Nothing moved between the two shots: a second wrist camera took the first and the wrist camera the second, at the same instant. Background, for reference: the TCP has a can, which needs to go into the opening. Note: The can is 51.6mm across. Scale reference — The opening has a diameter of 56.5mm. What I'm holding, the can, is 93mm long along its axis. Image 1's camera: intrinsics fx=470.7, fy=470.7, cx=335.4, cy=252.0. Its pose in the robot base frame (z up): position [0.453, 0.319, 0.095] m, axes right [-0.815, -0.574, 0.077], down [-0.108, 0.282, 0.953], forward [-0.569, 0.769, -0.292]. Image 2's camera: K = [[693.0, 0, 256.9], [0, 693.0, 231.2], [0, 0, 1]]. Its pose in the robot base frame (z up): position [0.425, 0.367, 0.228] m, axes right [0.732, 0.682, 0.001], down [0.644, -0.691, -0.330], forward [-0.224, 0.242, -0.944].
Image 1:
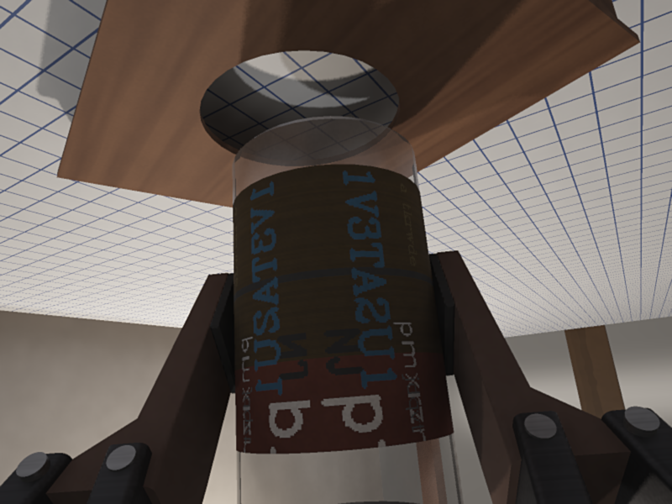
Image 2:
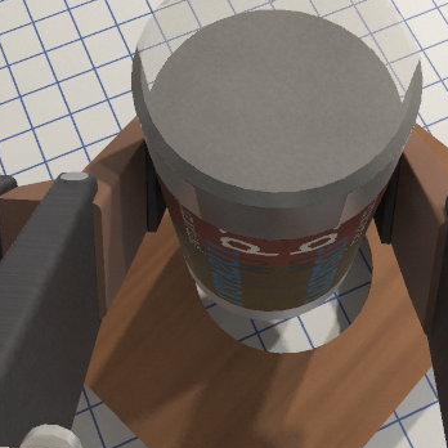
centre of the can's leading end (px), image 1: (323, 163)
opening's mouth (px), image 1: (301, 120)
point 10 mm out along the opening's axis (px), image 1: (303, 150)
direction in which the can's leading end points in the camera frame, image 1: [-0.08, -0.95, 0.29]
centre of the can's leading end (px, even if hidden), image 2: (268, 237)
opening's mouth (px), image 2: (283, 263)
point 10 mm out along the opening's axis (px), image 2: (284, 254)
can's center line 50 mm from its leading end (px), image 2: (272, 168)
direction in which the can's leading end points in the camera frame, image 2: [0.00, 0.33, 0.94]
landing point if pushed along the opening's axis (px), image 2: (267, 249)
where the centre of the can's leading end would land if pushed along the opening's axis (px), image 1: (320, 126)
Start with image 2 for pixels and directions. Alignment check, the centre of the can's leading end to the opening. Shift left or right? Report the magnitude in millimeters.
right, 5.3 mm
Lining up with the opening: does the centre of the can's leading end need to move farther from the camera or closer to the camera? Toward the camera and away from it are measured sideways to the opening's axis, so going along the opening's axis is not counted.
closer
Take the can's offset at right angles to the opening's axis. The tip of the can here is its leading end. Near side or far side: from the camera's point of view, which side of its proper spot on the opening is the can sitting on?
Far side
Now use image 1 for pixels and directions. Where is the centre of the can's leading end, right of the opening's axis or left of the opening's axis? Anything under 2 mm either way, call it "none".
right
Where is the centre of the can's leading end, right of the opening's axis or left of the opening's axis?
right
